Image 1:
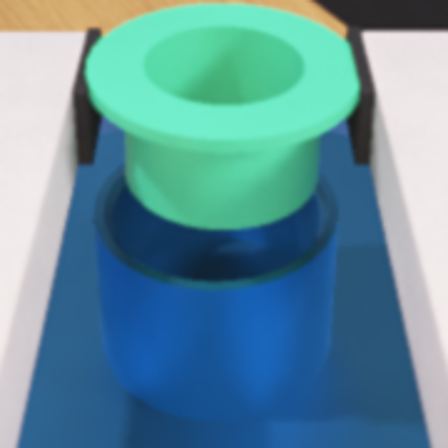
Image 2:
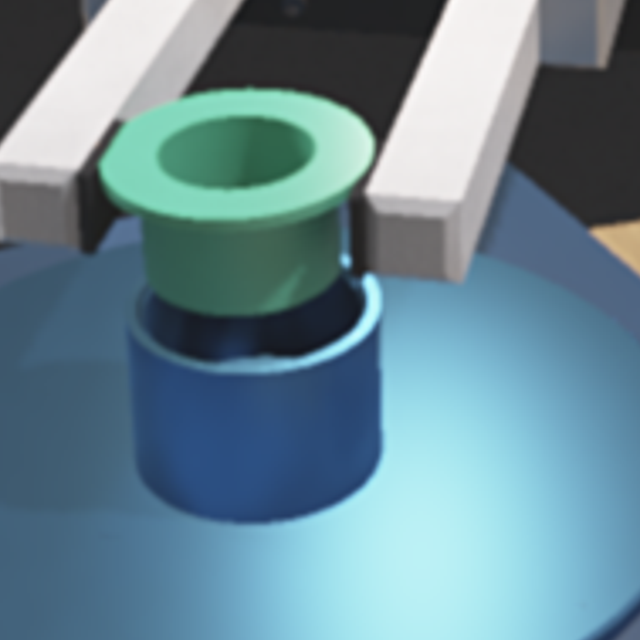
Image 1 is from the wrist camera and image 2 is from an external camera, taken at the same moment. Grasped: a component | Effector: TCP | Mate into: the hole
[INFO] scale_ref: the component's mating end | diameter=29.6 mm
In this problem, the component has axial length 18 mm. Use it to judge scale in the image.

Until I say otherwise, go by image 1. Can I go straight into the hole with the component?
Yes. It's lined up and straight, so slide it straight in.
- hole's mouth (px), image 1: [216, 204]
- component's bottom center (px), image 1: [222, 167]
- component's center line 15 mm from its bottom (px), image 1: [223, 83]
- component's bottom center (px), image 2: [243, 262]
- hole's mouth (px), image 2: [252, 302]
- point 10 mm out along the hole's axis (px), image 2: [249, 243]
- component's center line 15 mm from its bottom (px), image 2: [237, 172]
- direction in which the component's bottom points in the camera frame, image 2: [0.05, 0.94, 0.34]
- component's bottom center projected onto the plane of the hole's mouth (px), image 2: [245, 303]
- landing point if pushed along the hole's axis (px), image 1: [222, 203]
